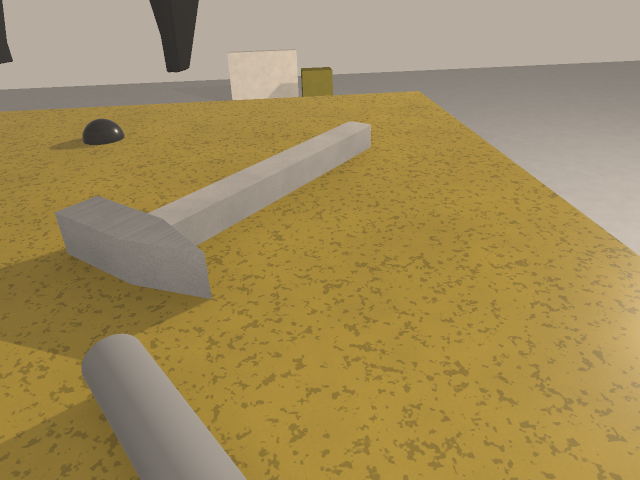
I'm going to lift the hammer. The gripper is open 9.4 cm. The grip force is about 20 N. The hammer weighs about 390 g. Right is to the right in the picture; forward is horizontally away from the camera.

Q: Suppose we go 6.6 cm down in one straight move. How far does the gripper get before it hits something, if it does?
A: All the way
